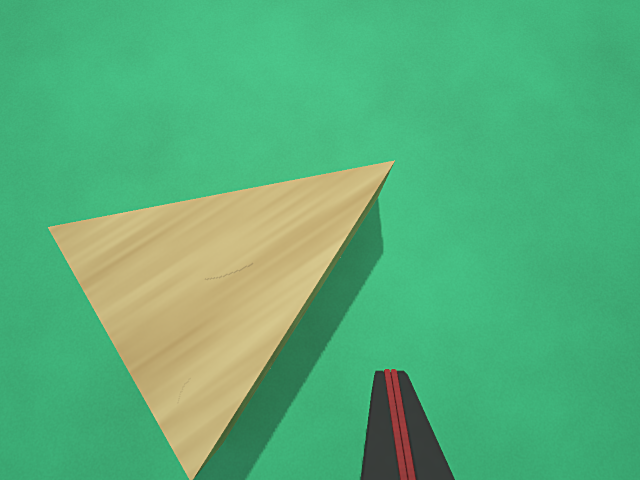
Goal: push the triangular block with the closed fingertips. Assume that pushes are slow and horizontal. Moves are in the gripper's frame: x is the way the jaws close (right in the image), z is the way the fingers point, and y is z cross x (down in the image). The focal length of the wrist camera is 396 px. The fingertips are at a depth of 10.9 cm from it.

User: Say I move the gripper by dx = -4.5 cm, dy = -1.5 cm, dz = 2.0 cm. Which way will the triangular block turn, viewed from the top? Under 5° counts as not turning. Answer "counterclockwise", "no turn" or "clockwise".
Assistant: no turn

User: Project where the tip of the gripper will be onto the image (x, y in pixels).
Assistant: (228, 287)

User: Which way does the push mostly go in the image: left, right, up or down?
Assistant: left

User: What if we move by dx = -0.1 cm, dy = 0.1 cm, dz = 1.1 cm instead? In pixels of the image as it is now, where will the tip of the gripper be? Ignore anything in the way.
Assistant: (379, 344)
